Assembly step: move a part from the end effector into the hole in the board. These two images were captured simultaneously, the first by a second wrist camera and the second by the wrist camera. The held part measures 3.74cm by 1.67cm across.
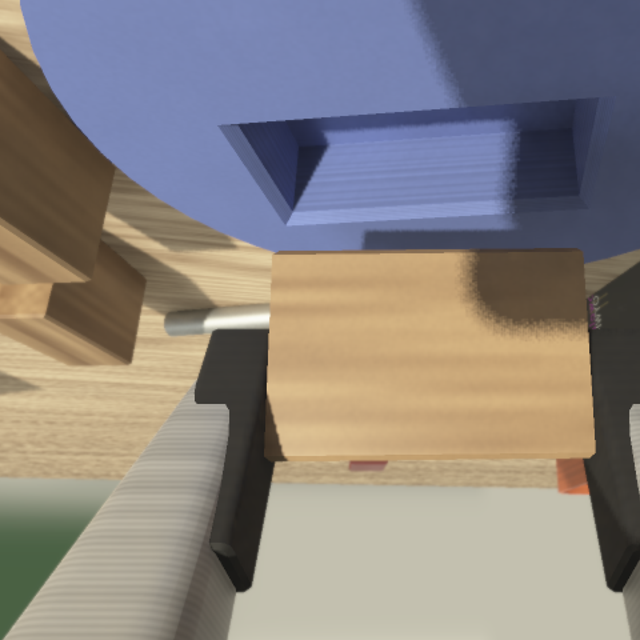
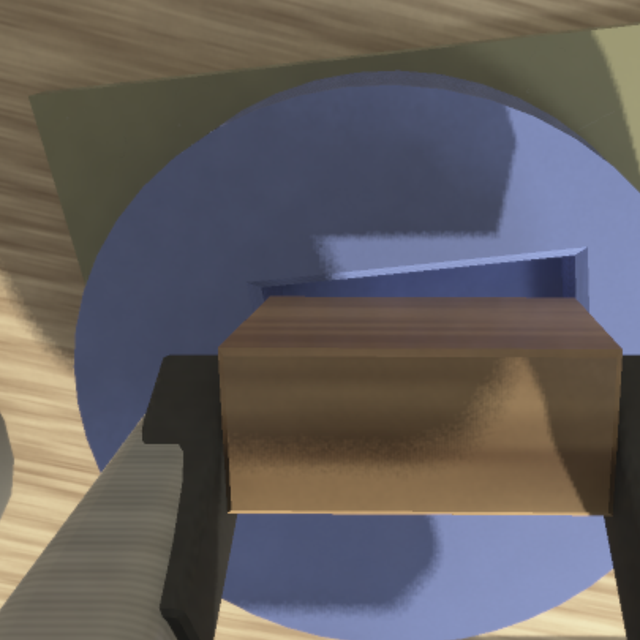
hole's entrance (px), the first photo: (423, 171)
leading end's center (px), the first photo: (427, 264)
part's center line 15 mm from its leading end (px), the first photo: (429, 378)
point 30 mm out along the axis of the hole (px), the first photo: (423, 392)
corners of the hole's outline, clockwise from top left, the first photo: (234, 131), (601, 105), (580, 204), (292, 220)
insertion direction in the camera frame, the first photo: [0.00, -0.92, 0.38]
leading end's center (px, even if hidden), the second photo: (421, 361)
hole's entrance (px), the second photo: (425, 350)
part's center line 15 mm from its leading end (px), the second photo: (420, 401)
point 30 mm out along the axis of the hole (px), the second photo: (426, 476)
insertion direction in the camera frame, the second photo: [0.00, -0.39, 0.92]
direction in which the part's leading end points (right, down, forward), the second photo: [0.01, -0.21, 0.98]
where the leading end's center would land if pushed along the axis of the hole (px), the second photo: (421, 322)
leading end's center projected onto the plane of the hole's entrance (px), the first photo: (427, 188)
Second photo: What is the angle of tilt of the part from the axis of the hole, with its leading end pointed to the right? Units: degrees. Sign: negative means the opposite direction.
0
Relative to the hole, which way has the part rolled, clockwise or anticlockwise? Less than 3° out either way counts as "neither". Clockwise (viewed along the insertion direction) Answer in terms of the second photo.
clockwise
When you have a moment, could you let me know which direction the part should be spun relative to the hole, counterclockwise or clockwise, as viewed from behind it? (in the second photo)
Counterclockwise
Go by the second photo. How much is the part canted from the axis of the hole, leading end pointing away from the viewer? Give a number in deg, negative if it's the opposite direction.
11
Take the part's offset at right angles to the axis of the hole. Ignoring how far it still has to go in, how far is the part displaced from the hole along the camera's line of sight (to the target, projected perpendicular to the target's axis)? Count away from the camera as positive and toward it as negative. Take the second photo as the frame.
-4.2 mm
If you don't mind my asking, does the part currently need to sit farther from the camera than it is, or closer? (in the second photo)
farther
